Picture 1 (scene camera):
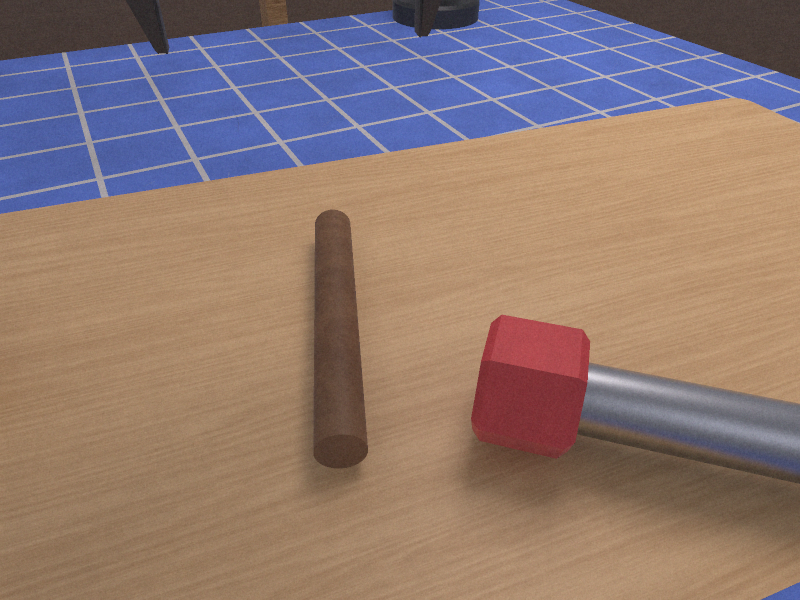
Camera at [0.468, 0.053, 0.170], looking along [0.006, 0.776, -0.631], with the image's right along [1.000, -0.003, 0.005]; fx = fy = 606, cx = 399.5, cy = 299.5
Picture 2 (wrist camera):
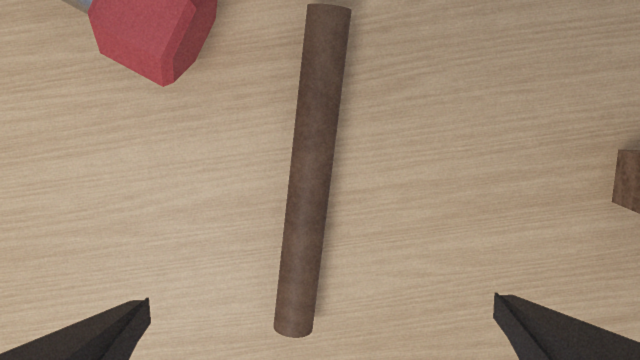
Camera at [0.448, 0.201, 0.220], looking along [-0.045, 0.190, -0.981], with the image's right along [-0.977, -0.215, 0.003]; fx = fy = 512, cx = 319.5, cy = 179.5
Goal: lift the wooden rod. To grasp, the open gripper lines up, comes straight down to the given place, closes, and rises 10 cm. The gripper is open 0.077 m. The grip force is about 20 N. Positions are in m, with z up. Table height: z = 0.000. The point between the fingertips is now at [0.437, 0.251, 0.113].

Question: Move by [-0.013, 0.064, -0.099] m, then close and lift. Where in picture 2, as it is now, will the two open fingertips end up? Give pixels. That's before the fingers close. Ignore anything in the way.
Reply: [229, 348] and [404, 345]

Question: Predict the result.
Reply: The fingers miss it, and close on air.

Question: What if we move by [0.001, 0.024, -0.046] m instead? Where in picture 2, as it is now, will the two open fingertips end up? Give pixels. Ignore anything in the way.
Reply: [181, 313] and [419, 310]

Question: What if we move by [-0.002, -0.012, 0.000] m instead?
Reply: [168, 263] and [518, 258]
